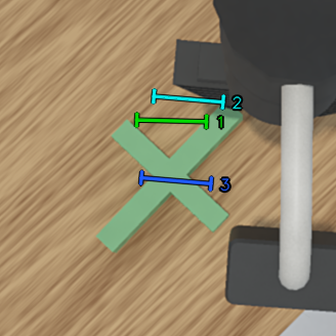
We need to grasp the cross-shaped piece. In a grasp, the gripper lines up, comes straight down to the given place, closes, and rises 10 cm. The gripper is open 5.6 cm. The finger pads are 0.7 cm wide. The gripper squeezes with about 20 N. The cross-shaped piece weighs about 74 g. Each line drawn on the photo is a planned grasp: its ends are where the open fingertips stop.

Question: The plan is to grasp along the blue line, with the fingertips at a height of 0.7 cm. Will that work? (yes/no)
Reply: yes
